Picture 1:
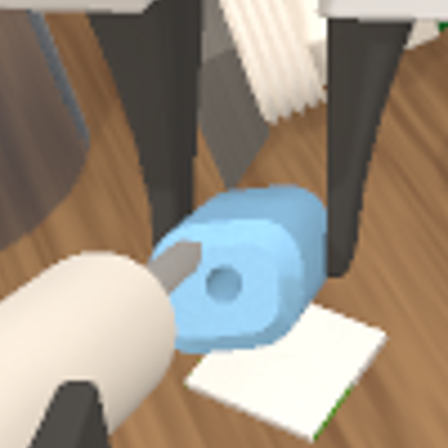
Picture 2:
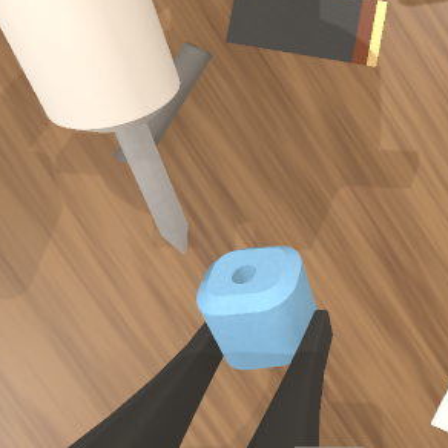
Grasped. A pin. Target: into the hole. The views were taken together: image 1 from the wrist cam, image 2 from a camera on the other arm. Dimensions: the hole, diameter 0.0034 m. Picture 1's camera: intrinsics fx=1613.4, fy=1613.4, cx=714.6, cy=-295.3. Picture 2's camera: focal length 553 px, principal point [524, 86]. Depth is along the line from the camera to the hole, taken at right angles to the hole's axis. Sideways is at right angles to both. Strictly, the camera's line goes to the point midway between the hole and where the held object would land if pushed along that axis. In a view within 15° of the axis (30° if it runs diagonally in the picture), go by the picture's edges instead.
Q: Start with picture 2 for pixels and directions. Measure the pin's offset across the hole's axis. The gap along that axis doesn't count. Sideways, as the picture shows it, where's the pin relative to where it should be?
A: Too far left
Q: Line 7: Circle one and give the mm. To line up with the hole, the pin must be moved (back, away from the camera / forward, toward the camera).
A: Back, away from the camera, 4.9 mm
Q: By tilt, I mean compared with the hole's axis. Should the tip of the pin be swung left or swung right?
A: It should be swung right.
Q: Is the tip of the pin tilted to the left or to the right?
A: The tip is tilted to the left.
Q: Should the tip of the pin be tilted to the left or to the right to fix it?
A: The tip should be tilted to the right.
